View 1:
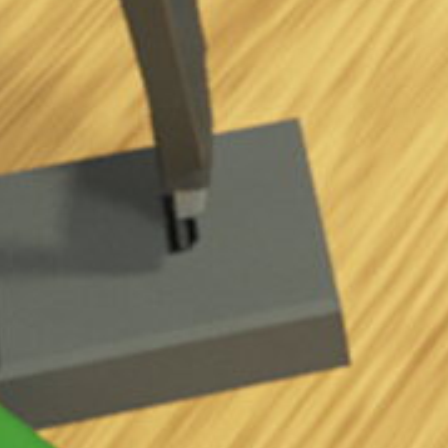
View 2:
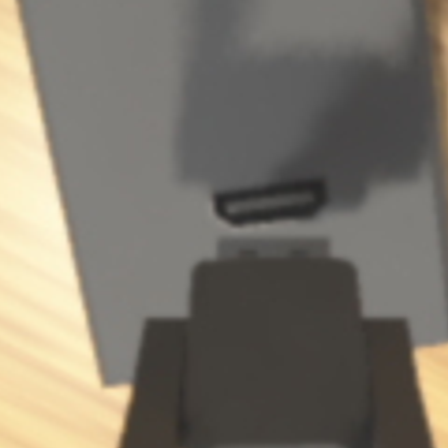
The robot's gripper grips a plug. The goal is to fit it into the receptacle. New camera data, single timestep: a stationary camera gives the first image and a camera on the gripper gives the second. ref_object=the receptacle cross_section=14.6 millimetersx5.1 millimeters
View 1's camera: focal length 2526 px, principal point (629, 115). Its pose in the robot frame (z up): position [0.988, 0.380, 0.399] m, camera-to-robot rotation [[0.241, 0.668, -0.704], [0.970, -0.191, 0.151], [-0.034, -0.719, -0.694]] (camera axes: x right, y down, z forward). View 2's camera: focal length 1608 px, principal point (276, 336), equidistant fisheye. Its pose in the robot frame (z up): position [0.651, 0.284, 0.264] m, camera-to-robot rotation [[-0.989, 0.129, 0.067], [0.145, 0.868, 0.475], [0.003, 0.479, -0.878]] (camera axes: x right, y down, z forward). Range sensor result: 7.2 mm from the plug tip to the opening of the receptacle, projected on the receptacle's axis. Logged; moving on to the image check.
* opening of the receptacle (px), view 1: (180, 221)
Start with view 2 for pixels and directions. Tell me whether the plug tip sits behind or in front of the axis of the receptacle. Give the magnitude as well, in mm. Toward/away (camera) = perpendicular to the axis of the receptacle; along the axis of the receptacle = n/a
behind, 3.3 mm
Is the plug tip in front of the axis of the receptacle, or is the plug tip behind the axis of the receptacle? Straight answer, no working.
behind
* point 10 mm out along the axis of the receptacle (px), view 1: (171, 182)
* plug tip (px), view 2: (273, 252)
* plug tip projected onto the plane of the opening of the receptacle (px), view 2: (273, 228)
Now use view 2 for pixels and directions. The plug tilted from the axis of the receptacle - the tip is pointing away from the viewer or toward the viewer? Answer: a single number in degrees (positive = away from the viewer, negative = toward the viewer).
-3
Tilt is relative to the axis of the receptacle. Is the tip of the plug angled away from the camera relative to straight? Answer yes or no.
no
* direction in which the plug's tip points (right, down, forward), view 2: [-0.01, -0.53, 0.85]
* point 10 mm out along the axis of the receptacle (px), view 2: (269, 238)
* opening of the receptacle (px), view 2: (269, 205)
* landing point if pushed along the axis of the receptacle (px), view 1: (198, 218)
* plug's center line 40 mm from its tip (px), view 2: (277, 437)
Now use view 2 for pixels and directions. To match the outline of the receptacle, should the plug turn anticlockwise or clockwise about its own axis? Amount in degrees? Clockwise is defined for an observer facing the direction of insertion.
anticlockwise, 8°
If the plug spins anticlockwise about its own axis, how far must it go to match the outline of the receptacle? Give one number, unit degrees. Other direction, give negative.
8
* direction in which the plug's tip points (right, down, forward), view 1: [-0.02, 0.73, 0.68]
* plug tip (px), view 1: (192, 189)
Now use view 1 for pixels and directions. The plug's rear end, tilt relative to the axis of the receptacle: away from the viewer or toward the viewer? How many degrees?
0°
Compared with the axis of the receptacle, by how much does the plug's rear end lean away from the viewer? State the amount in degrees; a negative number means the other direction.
0
